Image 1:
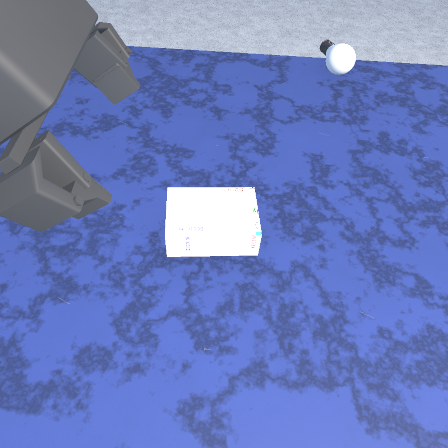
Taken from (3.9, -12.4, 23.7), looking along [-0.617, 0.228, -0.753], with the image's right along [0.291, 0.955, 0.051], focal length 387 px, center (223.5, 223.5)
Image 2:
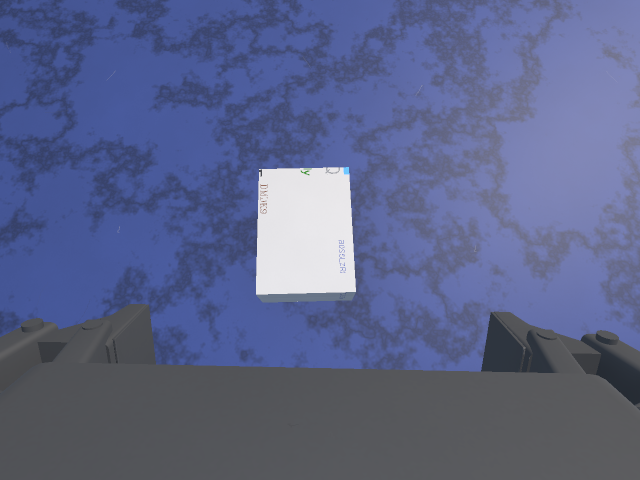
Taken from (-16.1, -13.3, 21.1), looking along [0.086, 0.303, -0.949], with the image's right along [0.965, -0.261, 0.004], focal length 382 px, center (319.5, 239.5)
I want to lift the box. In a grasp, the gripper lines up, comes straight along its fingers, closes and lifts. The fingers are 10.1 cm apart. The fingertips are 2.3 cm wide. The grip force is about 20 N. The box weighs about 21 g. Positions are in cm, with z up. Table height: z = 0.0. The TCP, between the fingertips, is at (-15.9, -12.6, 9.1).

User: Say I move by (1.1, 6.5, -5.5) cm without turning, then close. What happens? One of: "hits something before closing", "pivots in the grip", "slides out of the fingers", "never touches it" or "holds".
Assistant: never touches it

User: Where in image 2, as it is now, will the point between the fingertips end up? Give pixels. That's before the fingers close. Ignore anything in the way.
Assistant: (305, 212)

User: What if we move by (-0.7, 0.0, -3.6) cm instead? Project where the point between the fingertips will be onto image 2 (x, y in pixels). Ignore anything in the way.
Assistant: (300, 352)
